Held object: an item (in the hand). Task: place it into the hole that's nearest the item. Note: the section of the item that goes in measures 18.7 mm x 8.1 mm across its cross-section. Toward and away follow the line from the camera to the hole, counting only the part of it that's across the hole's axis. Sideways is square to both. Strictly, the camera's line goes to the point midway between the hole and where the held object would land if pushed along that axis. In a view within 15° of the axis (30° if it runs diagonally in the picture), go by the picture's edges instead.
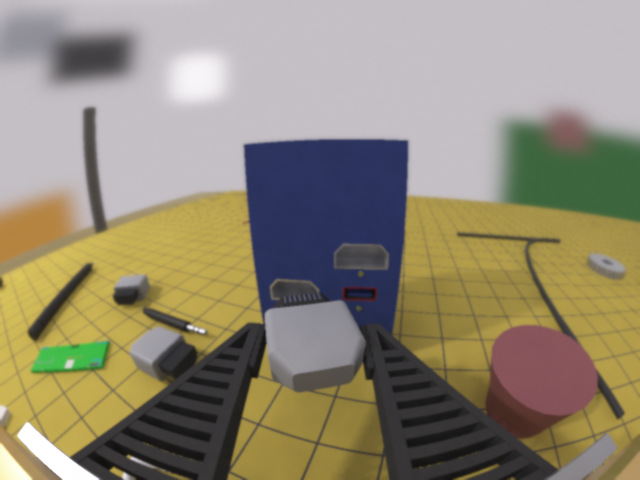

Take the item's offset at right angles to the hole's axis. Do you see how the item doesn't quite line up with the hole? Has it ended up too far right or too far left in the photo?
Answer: It's ended up too far right.
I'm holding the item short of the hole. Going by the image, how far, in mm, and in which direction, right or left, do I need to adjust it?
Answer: 4 mm, left
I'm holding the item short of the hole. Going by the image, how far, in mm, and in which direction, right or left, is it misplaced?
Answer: 4 mm, right
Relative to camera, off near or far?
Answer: Near
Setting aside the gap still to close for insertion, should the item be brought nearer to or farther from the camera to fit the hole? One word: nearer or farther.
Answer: farther
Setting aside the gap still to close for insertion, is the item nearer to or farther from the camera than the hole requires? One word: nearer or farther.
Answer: nearer
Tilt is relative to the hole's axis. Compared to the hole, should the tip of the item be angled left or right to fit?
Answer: Right.
